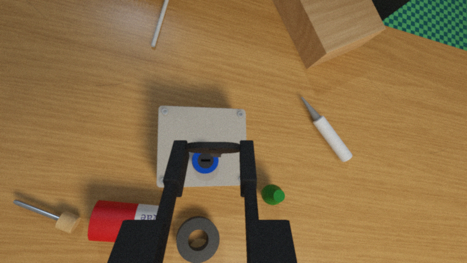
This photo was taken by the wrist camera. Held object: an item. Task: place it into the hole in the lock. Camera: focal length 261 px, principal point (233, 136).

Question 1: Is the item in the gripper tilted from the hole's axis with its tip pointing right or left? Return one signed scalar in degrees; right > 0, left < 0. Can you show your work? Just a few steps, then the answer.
Tip at (218, 155)
50 mm back along its center line: (212, 147)
If it were straight, that would be at (235, 148)
The difference has a component of 22.2 px left
At about 1.96 px/mm, that's 22.2 / 1.96 = 11.3 mm
Its tail end leans asin(11.3 / 50) = 13° that way, so its tip points right
=> 13
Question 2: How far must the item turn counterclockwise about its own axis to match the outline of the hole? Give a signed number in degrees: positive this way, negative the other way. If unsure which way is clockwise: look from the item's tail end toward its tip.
1
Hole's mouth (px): (205, 160)
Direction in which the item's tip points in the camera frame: [0.00, 0.16, 0.99]
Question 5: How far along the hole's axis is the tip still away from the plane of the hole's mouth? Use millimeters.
Can't tell exactly from nearly end-on: about 24 to 47 mm. A side view would settle it.
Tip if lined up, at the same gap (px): (213, 156)
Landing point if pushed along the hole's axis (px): (209, 159)
